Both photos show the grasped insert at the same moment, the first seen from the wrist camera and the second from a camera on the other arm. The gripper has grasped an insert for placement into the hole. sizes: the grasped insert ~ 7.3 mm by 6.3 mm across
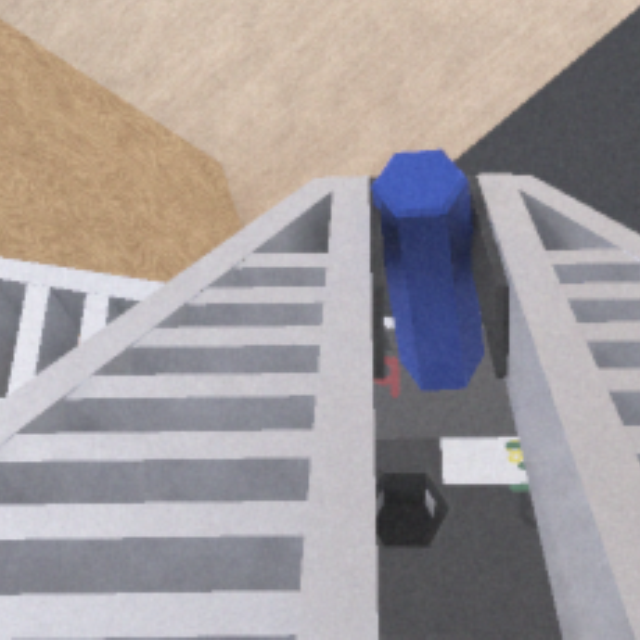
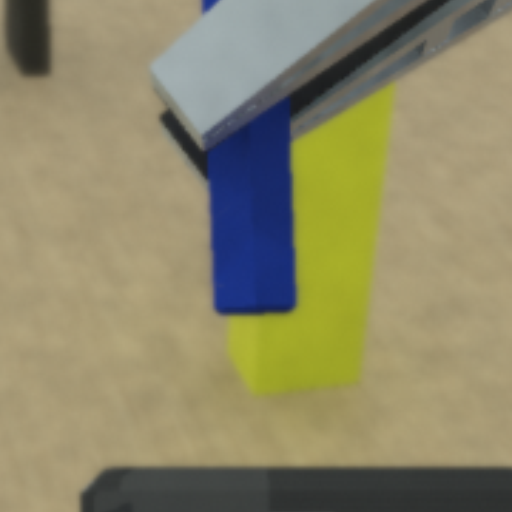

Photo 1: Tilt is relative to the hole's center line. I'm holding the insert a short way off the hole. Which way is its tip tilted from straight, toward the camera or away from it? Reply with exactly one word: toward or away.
toward

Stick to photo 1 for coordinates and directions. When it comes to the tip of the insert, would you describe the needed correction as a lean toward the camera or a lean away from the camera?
Away

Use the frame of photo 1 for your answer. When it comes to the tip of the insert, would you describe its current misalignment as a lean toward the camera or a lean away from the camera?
Toward

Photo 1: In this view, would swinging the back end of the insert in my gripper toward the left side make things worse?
Yes

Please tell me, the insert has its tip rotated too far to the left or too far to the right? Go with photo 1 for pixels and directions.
Too far to the right.

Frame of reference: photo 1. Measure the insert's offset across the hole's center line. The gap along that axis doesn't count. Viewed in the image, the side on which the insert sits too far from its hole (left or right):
Right

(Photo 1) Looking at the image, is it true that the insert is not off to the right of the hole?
No

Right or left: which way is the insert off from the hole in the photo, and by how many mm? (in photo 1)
Right, 2.6 mm

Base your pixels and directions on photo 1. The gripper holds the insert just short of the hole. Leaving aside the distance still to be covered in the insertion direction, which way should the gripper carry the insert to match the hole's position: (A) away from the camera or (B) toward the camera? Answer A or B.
B
